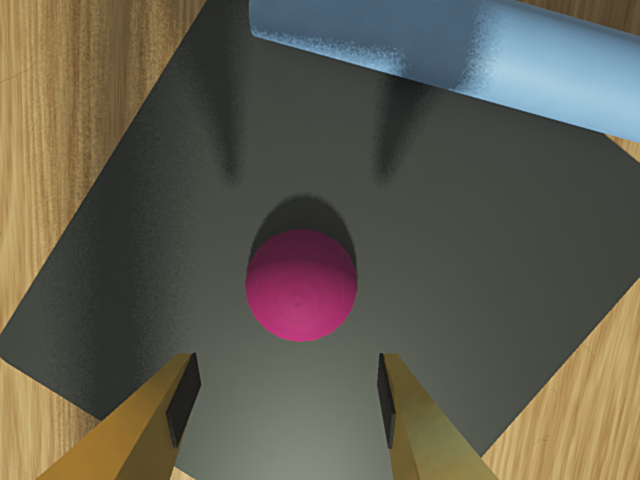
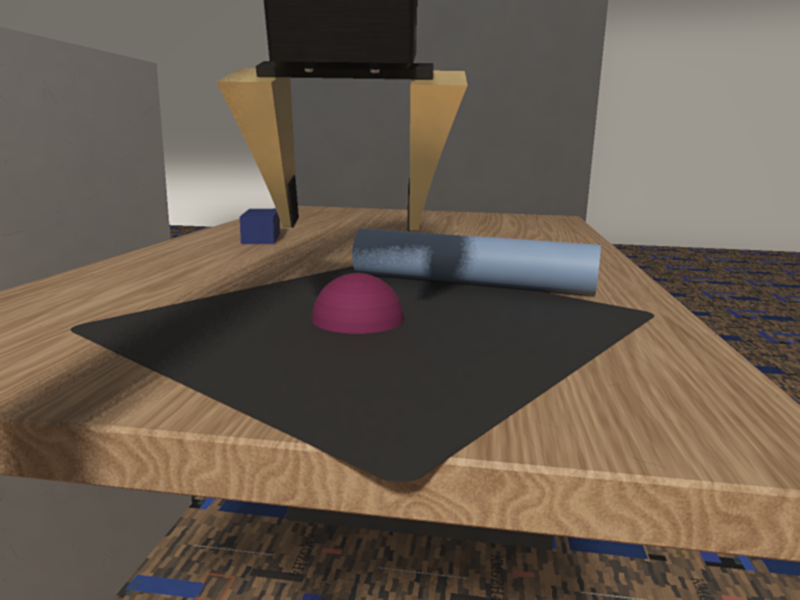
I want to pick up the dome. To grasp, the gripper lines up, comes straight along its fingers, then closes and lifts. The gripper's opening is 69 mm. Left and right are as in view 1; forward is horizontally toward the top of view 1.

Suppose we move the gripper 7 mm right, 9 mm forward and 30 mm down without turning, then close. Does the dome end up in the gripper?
No

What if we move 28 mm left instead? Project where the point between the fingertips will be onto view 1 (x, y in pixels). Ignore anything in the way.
[216, 368]

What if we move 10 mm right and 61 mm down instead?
[316, 313]

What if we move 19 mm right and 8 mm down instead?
[336, 358]
